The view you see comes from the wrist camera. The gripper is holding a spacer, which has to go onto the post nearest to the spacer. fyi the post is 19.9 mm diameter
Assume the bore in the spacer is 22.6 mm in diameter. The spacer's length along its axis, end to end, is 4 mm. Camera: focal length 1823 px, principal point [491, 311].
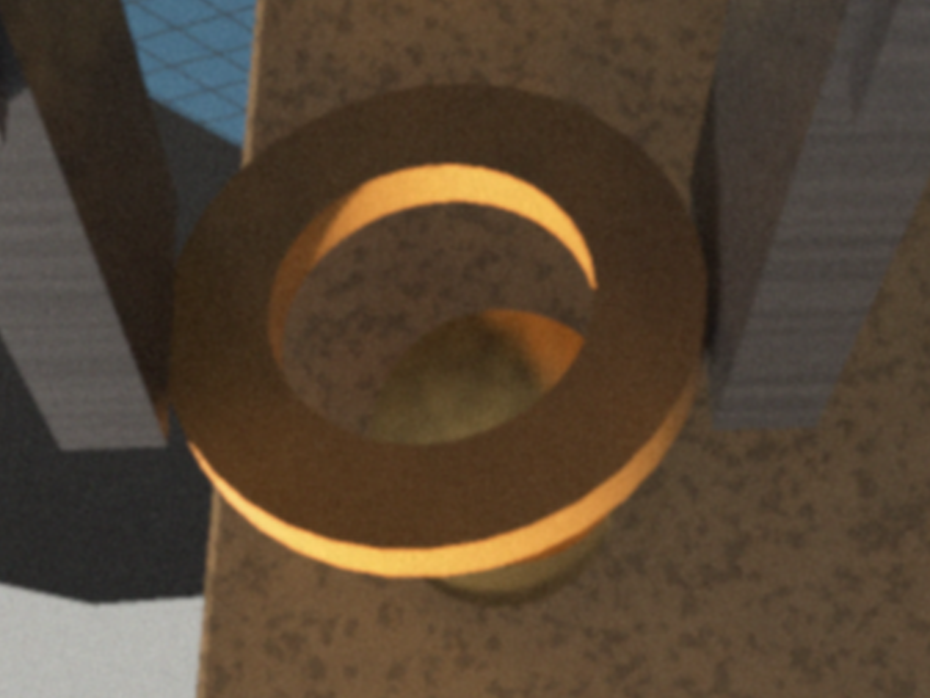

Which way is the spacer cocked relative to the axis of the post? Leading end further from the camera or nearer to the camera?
nearer
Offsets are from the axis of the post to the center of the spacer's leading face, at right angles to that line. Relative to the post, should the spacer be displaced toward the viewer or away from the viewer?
Toward the viewer
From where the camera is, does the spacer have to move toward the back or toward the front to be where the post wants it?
front
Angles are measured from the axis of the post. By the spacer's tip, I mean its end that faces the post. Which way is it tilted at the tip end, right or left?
right
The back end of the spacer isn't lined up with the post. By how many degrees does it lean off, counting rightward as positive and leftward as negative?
-8°
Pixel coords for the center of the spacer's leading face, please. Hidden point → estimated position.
[439, 330]
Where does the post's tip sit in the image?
[502, 434]
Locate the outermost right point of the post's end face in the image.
[633, 434]
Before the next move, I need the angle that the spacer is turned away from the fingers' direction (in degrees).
10
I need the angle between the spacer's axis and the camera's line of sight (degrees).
33
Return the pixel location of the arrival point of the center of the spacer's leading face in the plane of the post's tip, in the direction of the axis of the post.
[442, 377]
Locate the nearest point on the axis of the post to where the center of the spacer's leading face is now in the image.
[505, 392]
